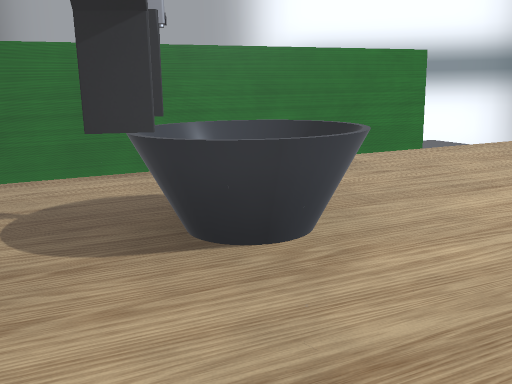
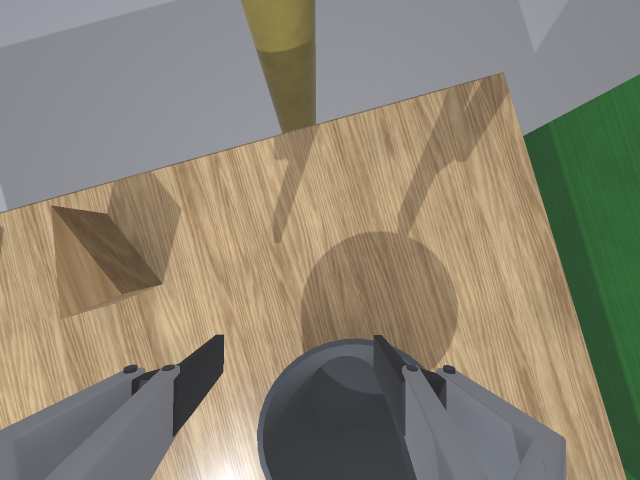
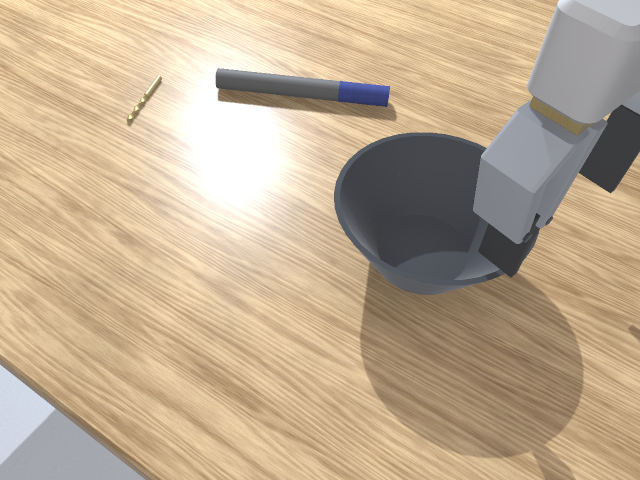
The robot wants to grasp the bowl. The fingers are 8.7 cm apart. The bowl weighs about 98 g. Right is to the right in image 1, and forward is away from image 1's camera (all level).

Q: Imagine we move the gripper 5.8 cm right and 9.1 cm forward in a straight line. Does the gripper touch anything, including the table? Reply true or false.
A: false
